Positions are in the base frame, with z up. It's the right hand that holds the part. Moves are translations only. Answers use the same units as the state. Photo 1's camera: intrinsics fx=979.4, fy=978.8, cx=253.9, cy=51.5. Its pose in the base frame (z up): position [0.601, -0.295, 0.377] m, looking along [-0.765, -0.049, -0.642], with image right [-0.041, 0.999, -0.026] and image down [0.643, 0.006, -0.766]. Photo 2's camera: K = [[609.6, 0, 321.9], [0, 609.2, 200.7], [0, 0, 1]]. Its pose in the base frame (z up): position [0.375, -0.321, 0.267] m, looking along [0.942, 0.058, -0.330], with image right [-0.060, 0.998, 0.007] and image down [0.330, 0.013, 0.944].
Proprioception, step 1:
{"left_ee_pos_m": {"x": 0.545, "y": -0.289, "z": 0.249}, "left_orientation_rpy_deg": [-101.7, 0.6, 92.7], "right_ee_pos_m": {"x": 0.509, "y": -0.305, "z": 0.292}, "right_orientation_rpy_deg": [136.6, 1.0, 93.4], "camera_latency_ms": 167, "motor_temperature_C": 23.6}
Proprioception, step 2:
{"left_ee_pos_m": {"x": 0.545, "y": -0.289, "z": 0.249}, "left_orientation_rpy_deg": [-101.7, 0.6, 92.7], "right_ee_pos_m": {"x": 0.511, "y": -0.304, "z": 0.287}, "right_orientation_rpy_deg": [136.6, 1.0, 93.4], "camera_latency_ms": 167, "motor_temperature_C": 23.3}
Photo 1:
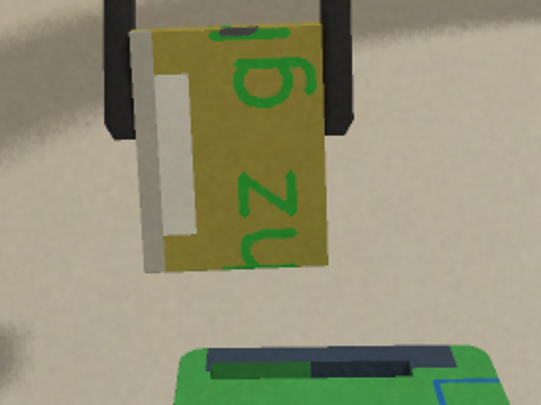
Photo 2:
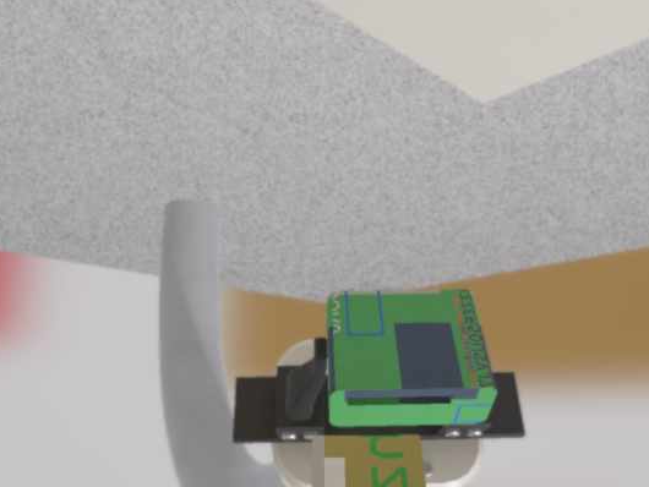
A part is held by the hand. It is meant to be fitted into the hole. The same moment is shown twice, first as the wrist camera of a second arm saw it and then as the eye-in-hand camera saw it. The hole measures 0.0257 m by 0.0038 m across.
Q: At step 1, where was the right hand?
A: {"x": 0.509, "y": -0.305, "z": 0.292}

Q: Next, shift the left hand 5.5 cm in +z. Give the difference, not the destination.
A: {"x": 0.000, "y": 0.000, "z": 0.055}

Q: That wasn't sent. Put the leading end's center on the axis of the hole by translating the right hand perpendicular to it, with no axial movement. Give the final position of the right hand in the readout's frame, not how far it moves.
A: {"x": 0.516, "y": -0.294, "z": 0.290}

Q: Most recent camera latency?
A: 167 ms
